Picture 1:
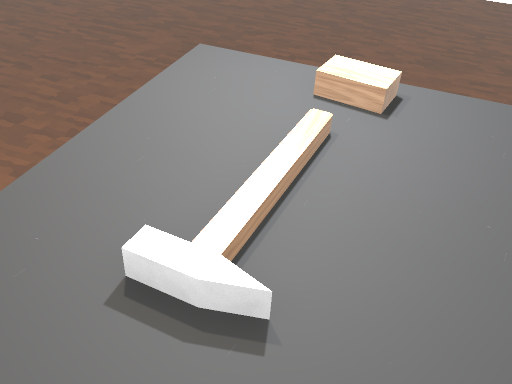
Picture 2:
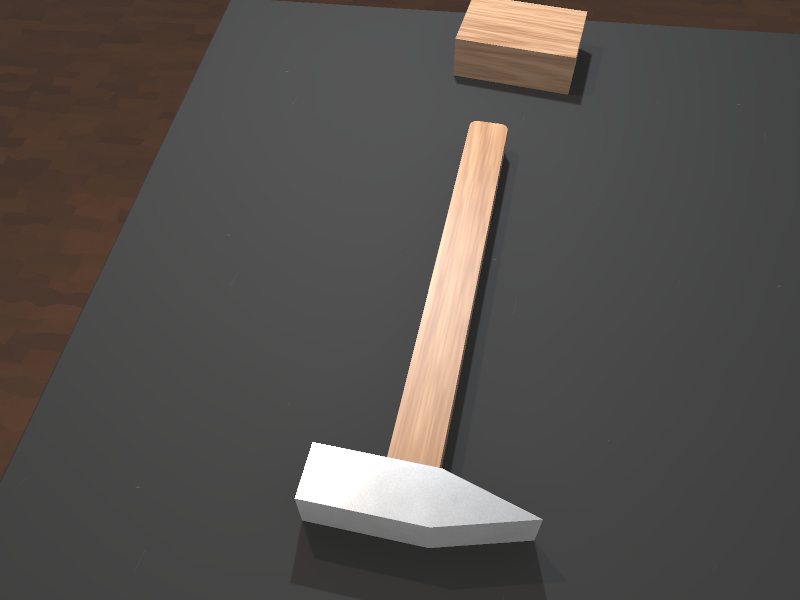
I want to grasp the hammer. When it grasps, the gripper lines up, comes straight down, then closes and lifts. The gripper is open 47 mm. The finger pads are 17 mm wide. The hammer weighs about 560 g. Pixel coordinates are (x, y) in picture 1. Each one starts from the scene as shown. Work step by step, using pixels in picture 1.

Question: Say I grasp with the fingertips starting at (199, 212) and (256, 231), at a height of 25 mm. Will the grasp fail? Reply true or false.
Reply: Way in: clear.
Between the pads: nothing. They close 4 mm short of it.
Answer: true

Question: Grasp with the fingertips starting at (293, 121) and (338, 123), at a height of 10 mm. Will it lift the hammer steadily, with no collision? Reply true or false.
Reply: Way in: clear.
The fingers overlap it by 11 mm from their tips.
Width at the pads: 29 mm
Once gripped, the pads press on it about 15° from head-on.
Weight: about 560 g
Center of mass: (200, 255), 232 mm horizontally from the middle of where it's gripped
That's more twist than the pads can resist.
Answer: false

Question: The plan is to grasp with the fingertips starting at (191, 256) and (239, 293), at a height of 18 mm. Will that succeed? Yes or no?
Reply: Way in: a finger hits the hammer at (180, 252).
Answer: No

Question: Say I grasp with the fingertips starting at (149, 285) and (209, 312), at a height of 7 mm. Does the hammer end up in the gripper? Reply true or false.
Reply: Way in: a finger hits the hammer at (154, 257).
Answer: false

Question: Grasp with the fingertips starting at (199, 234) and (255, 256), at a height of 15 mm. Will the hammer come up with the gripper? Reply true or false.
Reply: Way in: clear.
The fingers overlap it by 5 mm from their tips.
Width at the pads: 25 mm
Once gripped, the pads press on it head-on.
Weight: about 560 g
Center of mass: (200, 255), 17 mm horizontally from the middle of where it's gripped
The pads can hold that.
Answer: true
